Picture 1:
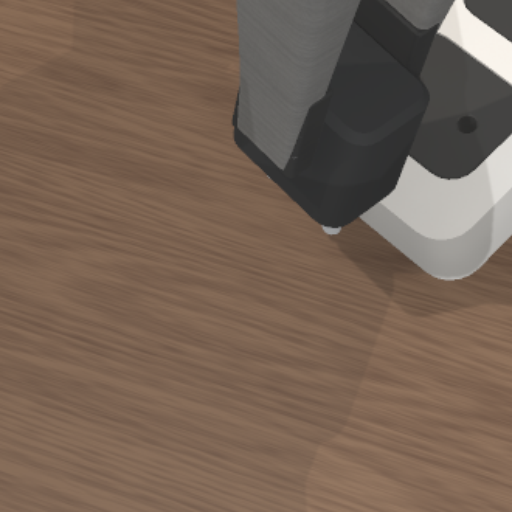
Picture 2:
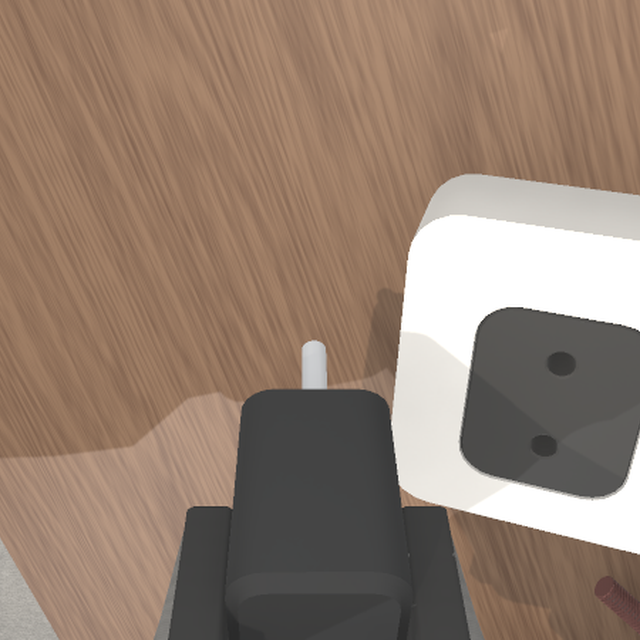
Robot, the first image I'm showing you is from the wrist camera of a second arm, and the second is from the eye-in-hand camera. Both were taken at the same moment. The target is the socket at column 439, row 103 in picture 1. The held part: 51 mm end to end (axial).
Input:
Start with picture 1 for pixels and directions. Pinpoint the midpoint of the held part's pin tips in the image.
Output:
(302, 200)
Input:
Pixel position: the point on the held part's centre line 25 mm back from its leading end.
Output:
(321, 138)
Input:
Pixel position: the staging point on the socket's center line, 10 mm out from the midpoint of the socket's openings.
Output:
(435, 81)
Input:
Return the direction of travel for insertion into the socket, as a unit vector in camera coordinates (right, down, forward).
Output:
[0.02, 0.50, 0.87]
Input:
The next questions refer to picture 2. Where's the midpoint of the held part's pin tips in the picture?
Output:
(313, 384)
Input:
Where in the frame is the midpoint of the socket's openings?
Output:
(552, 407)
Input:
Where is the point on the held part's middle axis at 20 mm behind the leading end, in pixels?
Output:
(314, 470)
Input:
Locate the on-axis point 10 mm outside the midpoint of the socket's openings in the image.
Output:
(551, 440)
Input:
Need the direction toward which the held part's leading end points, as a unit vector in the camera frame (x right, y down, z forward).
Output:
[-0.01, -0.57, 0.82]
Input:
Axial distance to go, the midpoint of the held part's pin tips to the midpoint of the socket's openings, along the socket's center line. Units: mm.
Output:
9.7 mm
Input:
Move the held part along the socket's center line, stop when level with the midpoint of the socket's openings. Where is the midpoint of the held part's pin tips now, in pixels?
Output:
(327, 357)
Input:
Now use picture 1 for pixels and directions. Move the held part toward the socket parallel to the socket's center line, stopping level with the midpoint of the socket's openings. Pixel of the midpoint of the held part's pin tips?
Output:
(310, 219)
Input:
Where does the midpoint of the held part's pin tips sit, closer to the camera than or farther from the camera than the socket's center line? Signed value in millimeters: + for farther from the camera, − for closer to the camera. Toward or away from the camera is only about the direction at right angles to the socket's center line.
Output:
-22.6
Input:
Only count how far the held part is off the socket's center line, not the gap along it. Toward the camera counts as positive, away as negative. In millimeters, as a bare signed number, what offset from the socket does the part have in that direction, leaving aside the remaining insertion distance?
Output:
22.6
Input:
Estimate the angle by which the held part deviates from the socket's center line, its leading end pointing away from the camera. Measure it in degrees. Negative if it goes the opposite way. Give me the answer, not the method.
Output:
-1
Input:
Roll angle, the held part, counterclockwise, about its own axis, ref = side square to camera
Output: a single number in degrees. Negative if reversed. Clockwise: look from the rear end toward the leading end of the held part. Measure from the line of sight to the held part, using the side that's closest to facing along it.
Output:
-33
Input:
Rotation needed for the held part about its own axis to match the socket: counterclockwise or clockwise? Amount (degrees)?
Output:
0°
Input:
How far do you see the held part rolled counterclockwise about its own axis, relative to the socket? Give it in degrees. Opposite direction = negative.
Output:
0
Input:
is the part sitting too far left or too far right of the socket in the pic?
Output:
too far left
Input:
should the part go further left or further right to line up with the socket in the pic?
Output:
further right
